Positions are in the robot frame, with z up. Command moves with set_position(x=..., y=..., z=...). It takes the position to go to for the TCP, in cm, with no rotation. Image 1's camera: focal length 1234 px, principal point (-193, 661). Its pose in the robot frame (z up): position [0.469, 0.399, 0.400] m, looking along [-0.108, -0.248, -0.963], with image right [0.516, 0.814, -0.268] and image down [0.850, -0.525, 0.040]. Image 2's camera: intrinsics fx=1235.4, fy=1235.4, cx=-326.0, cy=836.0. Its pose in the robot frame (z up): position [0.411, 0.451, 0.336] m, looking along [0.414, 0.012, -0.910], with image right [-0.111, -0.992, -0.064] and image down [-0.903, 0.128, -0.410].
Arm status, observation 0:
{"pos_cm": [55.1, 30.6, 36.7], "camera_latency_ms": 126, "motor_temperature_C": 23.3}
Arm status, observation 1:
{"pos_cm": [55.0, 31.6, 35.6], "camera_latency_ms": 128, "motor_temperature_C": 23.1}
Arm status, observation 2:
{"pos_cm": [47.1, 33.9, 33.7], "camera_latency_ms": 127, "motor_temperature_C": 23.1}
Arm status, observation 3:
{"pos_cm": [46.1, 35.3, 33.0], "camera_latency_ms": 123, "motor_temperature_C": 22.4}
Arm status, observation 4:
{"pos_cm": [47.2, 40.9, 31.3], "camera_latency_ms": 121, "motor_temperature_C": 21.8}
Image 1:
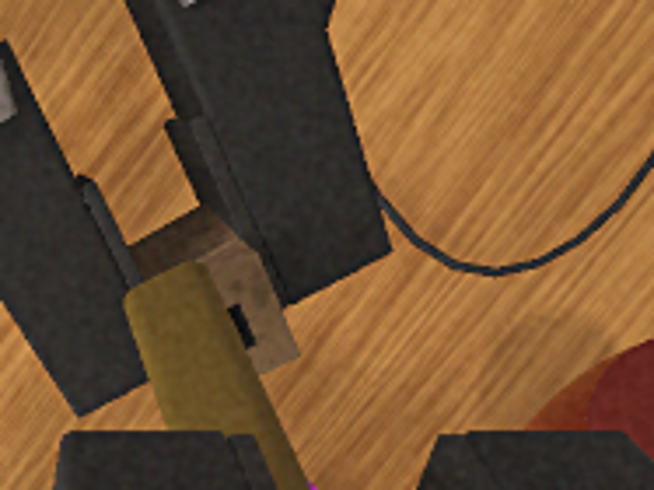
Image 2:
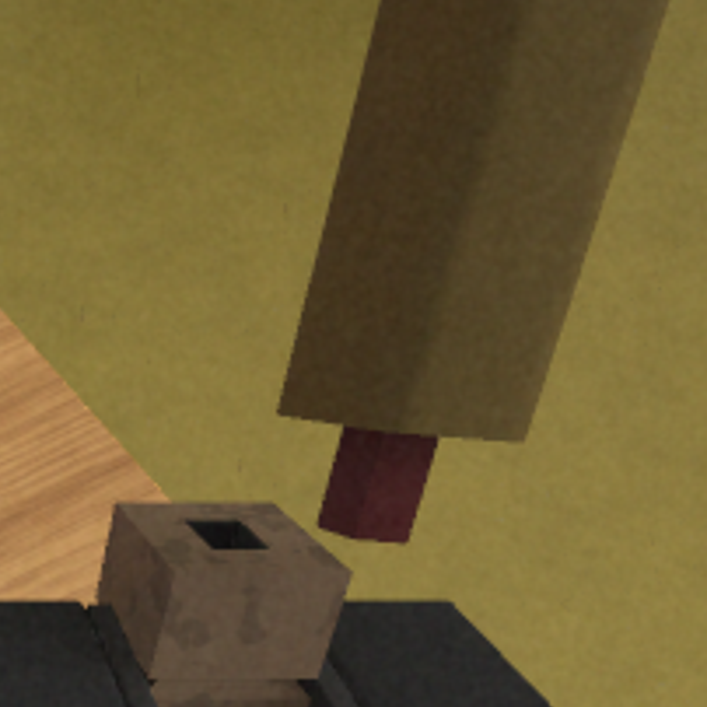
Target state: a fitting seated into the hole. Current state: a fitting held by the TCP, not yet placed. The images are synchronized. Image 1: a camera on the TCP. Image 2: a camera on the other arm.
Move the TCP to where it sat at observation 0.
set_position(x=55.1, y=30.6, z=36.7)
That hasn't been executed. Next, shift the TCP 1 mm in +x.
set_position(x=47.3, y=40.9, z=31.3)
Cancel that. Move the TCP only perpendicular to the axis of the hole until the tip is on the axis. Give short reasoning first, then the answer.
Now at [47.2, 40.9, 31.3]
Move by [0.6, 0.3, -0.3]
x: 47.2 + 0.6 = 47.8
y: 40.9 + 0.3 = 41.2
z: 31.3 - 0.3 = 31.0
So: set_position(x=47.8, y=41.2, z=31.0)
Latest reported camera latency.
121 ms
